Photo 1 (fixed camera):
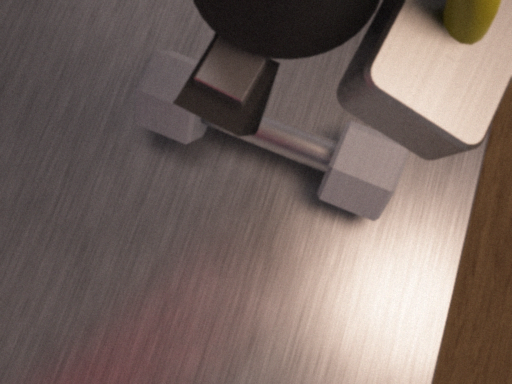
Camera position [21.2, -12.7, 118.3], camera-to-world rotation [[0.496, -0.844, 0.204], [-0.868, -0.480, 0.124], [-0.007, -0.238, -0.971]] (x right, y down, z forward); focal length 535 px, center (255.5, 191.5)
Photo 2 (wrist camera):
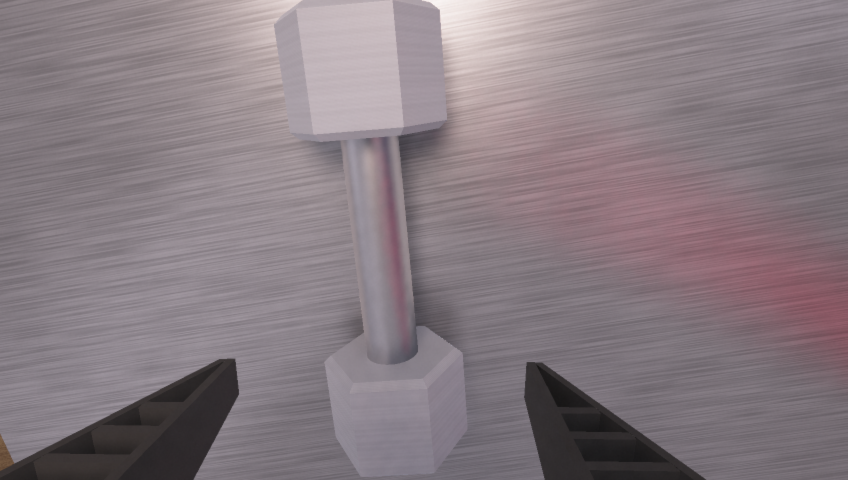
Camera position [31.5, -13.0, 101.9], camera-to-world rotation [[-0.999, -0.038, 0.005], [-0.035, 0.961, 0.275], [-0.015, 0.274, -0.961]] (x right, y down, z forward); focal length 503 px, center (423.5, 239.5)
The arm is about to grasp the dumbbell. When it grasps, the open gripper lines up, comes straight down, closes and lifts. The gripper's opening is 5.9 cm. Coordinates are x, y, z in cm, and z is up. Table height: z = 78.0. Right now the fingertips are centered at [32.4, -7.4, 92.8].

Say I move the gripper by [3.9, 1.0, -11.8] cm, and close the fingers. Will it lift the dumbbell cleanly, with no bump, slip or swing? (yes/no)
no

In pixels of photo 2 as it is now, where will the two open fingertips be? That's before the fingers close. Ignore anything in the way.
[250, 249] and [384, 250]
